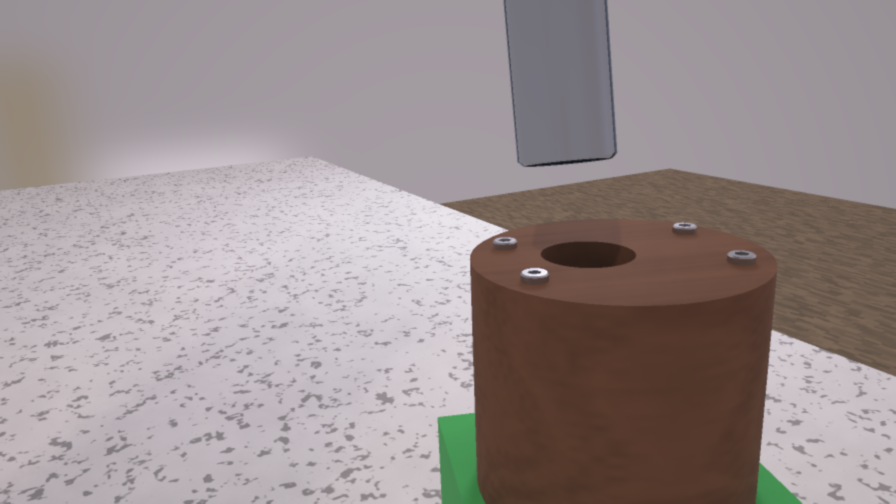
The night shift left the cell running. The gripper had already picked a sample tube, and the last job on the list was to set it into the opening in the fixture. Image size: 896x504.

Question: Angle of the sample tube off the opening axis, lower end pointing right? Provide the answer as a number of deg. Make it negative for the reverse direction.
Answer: 5

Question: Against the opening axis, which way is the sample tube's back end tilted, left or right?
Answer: left

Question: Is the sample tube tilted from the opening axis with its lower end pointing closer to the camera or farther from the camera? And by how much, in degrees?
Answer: closer, 7°

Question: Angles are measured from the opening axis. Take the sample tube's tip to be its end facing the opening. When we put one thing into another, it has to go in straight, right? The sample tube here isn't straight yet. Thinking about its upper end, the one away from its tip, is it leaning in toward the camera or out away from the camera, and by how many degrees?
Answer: Out away from the camera, 7 degrees.

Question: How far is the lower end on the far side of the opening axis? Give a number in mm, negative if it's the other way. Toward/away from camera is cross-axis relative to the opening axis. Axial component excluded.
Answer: -13

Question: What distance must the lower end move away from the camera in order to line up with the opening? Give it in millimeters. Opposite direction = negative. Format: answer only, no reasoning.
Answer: 13

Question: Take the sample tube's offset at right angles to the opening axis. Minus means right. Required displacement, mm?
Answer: -5 mm

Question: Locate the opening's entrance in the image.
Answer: (587, 253)

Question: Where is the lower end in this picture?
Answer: (567, 162)

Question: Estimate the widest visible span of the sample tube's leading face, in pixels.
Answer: 90 px

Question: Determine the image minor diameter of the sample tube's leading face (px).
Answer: 4 px

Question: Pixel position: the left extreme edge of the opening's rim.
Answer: (540, 253)

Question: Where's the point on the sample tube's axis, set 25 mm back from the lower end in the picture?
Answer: (558, 44)

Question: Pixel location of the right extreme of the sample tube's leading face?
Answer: (612, 158)

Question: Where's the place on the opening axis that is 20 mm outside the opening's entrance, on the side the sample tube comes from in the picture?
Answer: (589, 171)

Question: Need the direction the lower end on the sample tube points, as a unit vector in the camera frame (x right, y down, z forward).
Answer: [0.10, 0.98, 0.15]

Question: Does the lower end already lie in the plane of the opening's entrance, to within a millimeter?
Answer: no

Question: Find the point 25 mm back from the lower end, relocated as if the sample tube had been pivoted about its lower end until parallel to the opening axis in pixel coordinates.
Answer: (567, 42)

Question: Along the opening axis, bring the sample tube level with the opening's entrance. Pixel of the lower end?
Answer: (566, 269)
